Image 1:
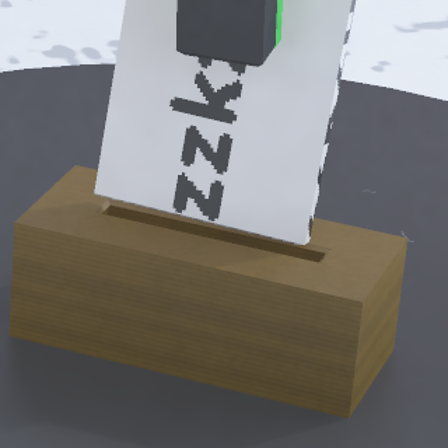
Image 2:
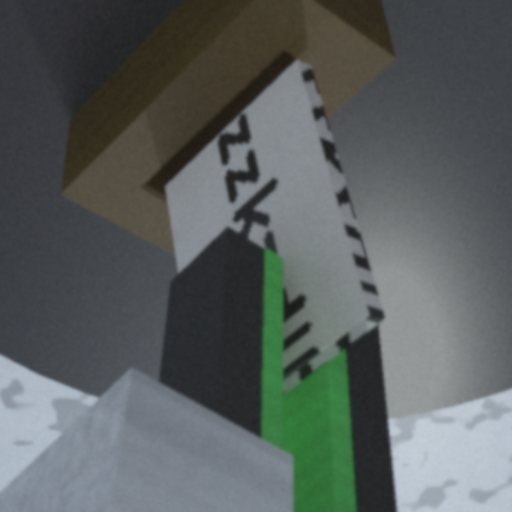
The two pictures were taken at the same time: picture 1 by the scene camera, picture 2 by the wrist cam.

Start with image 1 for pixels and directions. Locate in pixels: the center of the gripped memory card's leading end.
(200, 218)

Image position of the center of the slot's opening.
(212, 230)

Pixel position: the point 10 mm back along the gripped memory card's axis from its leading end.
(216, 129)

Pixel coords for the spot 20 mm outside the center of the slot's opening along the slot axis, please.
(227, 56)

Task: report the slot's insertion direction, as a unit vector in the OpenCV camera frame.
[-0.07, 0.88, 0.47]

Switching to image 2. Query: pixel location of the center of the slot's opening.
(221, 129)

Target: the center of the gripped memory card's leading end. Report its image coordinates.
(235, 127)

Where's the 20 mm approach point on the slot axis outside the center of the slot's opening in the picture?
(227, 259)

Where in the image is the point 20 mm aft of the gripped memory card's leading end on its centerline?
(267, 275)

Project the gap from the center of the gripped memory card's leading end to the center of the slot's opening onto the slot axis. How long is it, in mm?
1 mm

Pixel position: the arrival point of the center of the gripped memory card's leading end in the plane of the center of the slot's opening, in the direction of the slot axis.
(234, 123)

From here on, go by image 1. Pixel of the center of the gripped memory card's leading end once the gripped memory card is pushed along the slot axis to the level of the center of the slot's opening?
(200, 225)

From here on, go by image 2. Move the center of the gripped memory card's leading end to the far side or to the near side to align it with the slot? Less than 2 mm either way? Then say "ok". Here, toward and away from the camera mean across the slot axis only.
ok

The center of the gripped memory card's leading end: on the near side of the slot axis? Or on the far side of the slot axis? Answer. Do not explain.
Near side

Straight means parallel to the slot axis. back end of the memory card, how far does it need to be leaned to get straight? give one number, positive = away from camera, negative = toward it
-9°

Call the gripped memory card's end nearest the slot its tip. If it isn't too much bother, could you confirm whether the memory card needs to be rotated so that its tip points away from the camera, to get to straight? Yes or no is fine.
Yes

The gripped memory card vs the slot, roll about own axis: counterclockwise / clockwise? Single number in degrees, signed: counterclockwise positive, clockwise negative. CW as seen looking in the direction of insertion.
+2

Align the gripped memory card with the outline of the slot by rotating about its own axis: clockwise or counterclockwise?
Clockwise

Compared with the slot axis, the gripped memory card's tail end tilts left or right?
Right

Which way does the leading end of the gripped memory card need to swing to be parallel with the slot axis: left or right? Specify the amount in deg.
7 degrees right

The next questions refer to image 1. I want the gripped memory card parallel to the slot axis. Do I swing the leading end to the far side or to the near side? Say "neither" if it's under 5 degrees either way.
Far side

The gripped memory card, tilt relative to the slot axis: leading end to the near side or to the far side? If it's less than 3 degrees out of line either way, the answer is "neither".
Near side
